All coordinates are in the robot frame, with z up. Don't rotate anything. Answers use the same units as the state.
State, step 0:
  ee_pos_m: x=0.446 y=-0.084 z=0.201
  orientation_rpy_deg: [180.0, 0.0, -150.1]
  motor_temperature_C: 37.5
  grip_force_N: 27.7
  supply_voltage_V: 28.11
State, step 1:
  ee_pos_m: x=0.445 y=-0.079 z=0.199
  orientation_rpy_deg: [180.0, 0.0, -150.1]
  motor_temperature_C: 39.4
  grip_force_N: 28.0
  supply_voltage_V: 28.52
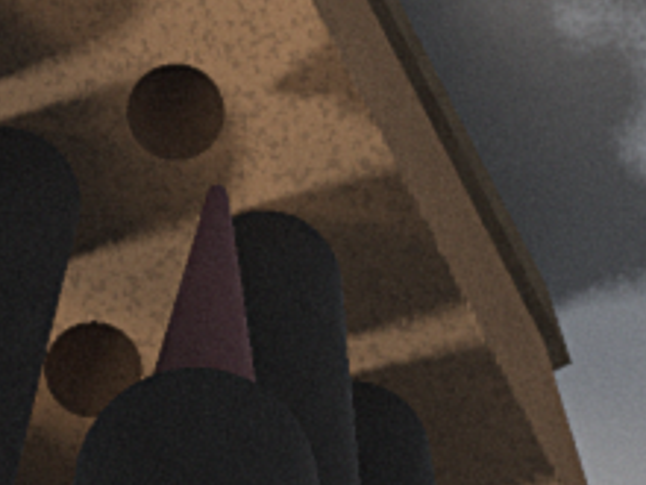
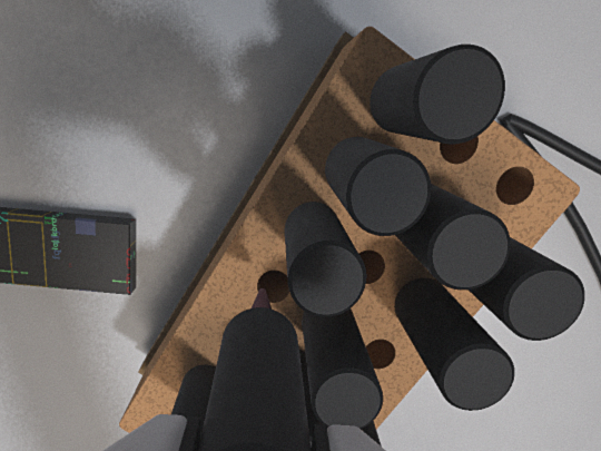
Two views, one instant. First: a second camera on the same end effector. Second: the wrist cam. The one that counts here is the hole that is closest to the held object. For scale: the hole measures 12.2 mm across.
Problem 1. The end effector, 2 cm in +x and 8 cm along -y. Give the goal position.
x=0.465 y=-0.159 z=0.199
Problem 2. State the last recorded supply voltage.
28.52 V
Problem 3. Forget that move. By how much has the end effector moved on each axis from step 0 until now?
x=-0.001 y=0.005 z=-0.002
